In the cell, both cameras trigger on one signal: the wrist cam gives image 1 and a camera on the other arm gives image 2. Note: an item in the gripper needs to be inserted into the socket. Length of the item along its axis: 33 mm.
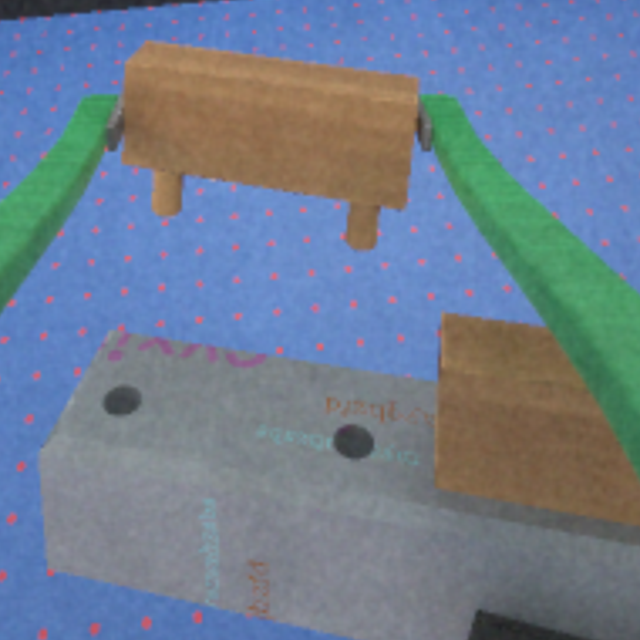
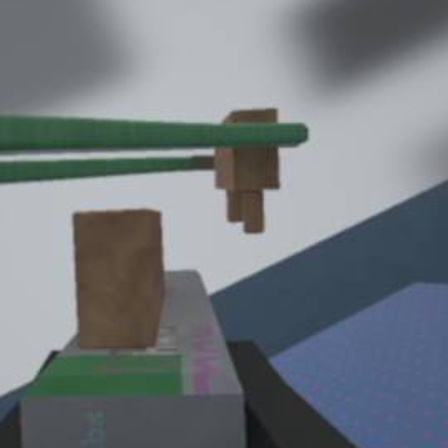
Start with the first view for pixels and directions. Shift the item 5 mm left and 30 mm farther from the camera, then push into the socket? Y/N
No. That move goes the wrong way. Tilt the item's tail end 4° left, pivoting on its leading end. Shift the item 5 mm left and 30 mm closer to the camera. Then push it straight in.
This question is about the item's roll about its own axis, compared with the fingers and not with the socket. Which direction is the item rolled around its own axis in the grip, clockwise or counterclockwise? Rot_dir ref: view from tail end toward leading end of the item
clockwise
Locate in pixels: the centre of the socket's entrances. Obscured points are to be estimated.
(234, 420)
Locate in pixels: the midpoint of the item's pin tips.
(261, 226)
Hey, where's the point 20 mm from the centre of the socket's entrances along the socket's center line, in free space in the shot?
(233, 314)
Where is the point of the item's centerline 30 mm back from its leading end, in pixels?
(271, 86)
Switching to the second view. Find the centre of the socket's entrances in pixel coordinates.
(149, 280)
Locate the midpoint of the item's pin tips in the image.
(243, 226)
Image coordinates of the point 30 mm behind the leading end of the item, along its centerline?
(240, 131)
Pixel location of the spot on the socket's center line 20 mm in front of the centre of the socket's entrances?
(146, 217)
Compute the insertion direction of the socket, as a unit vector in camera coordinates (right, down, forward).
[0.05, 1.00, 0.00]
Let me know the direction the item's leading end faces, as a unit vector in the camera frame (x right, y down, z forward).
[0.05, 1.00, 0.06]
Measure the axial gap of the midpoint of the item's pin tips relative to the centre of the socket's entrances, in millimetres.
16 mm
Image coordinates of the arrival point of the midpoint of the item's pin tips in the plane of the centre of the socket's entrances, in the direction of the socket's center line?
(245, 275)
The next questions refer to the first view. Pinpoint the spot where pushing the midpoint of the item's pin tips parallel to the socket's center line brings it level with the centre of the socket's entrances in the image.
(261, 295)
